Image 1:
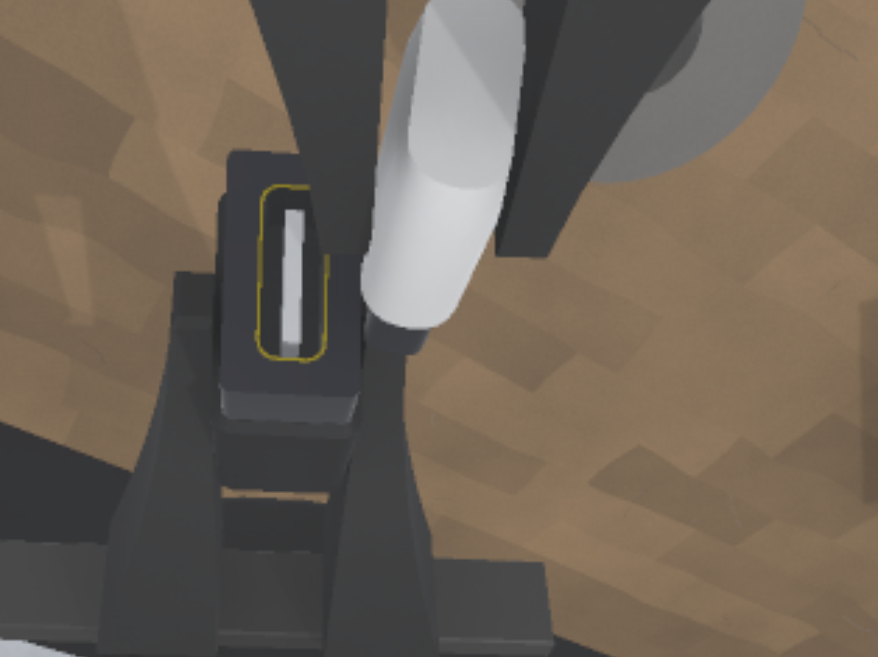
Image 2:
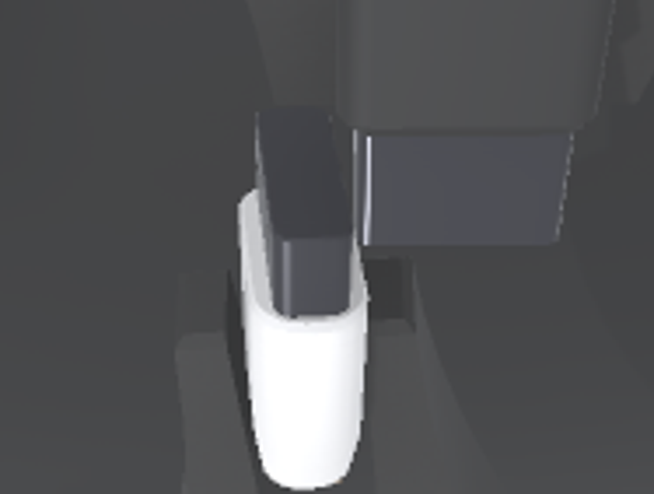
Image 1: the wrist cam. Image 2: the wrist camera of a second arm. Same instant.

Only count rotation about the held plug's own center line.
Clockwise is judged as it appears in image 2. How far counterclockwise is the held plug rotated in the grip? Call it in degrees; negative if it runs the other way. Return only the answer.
+7
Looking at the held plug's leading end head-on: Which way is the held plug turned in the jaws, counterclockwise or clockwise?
Counterclockwise
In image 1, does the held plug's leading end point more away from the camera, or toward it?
Away
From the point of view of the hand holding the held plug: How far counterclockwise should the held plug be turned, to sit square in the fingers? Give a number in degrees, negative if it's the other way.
+7
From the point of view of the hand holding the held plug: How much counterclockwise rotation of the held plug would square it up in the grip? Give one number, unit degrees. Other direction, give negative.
+7
